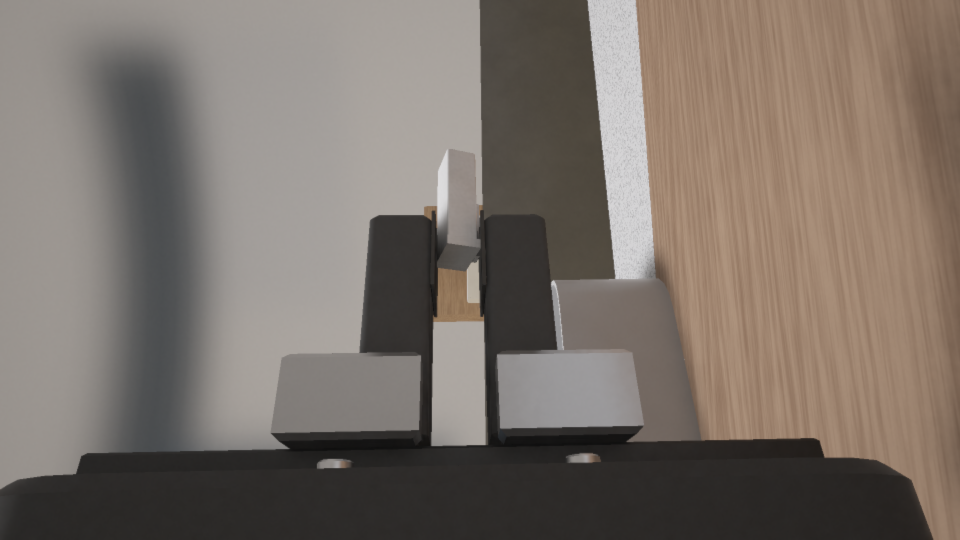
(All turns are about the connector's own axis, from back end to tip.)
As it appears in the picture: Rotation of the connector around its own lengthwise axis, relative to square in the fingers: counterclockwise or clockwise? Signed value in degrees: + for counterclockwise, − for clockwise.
-17

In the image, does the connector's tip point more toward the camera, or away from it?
Away
